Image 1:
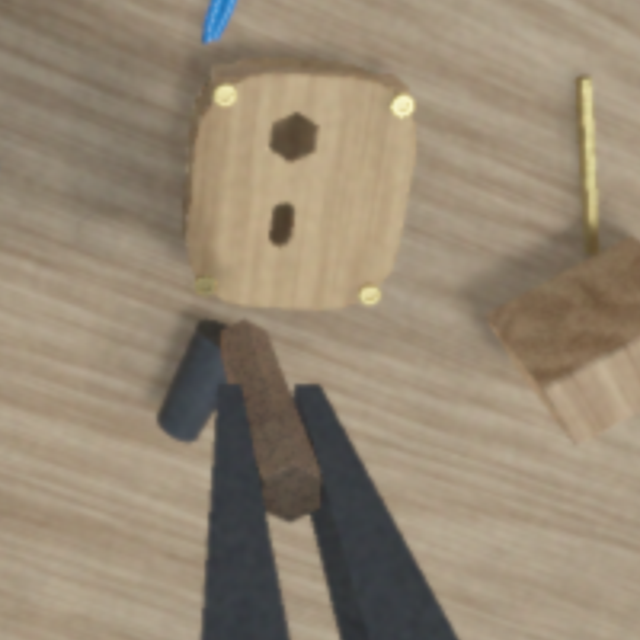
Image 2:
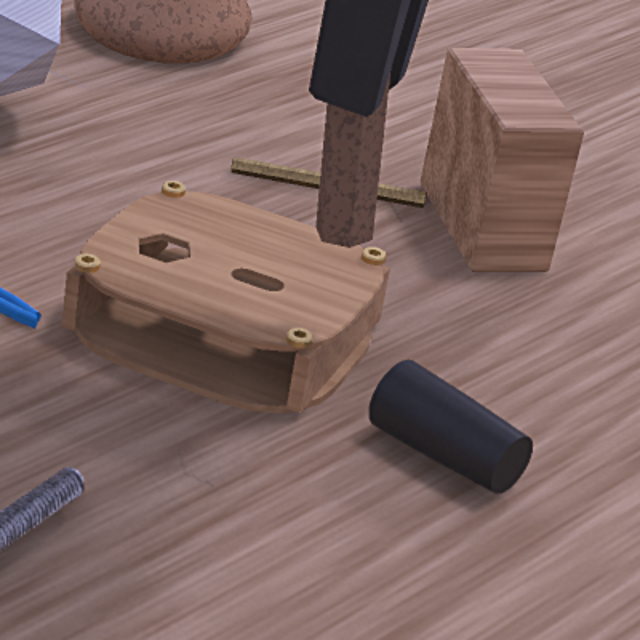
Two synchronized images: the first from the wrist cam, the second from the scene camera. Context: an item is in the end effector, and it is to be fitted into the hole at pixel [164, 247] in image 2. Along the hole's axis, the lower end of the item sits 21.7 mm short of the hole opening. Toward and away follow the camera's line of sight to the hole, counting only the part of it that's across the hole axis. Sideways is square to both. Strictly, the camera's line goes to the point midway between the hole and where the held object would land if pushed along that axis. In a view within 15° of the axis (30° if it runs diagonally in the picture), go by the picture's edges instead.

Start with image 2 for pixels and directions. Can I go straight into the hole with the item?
No. Tilt the item's back end 4 degrees to the right, pivoting on its tip. Roll it 4 degrees clockwise, as seen from its back end. Move the item 35.0 mm to the left and 23.3 mm away from the viewer. Then push it straight in.
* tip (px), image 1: (243, 341)
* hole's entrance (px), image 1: (293, 137)
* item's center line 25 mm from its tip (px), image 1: (260, 397)
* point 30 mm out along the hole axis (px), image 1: (320, 183)
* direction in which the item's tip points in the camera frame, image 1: [-0.01, -0.27, 0.96]
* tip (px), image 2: (343, 235)
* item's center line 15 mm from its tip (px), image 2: (350, 163)
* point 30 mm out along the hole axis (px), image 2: (181, 116)
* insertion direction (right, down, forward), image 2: [-0.10, 0.81, 0.57]
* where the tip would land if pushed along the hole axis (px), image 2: (325, 330)
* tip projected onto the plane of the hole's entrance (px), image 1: (231, 296)
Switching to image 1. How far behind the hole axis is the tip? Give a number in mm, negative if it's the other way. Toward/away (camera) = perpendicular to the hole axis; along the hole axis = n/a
+32.6
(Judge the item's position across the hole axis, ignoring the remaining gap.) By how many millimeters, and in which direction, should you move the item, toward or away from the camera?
32.6 mm toward the camera
